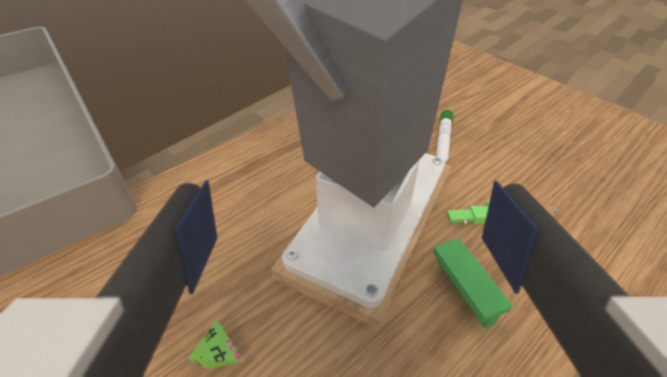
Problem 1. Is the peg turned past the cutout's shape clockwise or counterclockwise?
clockwise

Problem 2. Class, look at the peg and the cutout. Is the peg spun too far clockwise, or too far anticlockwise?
clockwise

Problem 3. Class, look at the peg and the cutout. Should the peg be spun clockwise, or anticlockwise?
anticlockwise

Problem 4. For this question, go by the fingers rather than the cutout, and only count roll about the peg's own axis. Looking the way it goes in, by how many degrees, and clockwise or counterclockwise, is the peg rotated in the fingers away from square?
It's rotated 14° clockwise away from square.

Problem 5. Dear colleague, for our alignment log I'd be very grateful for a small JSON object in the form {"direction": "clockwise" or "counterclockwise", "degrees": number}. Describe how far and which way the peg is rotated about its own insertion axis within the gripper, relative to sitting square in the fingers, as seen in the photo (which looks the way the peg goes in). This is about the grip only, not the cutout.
{"direction": "clockwise", "degrees": 14}

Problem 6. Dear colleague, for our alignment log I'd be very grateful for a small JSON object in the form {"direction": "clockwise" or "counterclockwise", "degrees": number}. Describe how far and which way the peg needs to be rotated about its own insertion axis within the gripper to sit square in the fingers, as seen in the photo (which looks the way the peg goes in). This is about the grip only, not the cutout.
{"direction": "counterclockwise", "degrees": 14}

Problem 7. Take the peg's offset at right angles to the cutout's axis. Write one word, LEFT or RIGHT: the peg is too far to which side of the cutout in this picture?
LEFT

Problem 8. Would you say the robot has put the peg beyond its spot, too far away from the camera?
No

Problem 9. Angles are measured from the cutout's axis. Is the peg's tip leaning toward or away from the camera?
It's leaning away from the camera.

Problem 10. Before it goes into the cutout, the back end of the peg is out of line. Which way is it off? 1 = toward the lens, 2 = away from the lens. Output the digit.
1
